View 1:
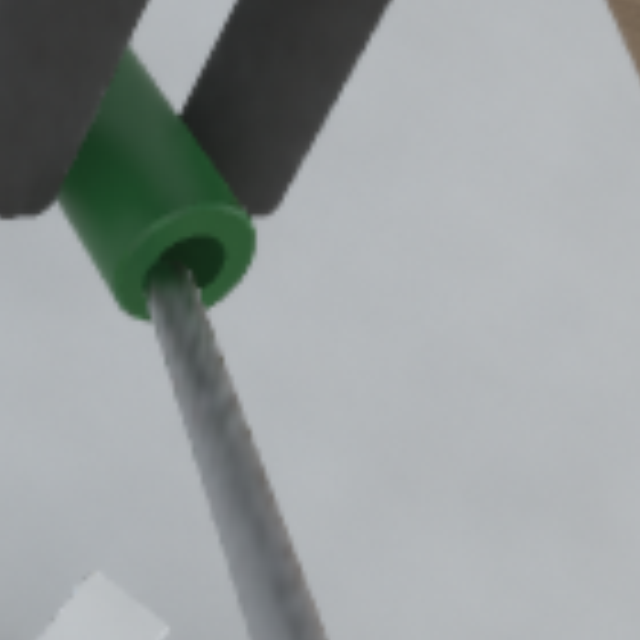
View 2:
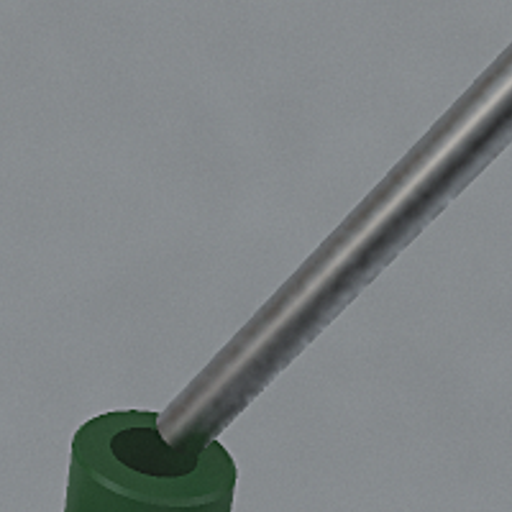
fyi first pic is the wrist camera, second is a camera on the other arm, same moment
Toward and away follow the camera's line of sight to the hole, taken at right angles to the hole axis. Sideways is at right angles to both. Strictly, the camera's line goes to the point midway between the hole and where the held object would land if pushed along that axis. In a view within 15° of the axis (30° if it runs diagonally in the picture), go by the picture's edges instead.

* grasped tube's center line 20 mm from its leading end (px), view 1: (207, 399)
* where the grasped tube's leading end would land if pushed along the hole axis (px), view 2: (177, 446)
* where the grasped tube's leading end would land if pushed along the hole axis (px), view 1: (162, 275)
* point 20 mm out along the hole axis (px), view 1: (309, 457)
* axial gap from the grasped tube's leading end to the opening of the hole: 1.1 mm
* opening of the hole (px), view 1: (187, 267)
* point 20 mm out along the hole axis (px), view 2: (187, 210)
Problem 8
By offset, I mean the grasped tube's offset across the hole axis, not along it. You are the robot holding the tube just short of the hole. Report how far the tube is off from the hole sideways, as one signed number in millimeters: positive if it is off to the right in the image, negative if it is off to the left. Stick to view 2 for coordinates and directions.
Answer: +1.7 mm
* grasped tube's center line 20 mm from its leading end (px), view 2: (347, 261)
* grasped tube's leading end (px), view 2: (178, 434)
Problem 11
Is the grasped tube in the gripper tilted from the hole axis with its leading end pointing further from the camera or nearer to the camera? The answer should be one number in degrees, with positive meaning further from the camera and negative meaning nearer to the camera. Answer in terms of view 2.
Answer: 9
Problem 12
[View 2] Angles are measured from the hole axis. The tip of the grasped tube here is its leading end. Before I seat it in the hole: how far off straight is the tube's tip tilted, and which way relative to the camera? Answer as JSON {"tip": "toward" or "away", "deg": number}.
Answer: {"tip": "away", "deg": 9}
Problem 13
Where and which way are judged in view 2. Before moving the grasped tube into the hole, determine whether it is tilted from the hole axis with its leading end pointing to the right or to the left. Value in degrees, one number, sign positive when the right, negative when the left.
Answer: -27
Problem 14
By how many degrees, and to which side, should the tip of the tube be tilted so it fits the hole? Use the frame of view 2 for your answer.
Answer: 27° to the right
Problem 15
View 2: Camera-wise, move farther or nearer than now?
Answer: Nearer
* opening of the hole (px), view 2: (153, 451)
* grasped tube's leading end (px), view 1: (168, 284)
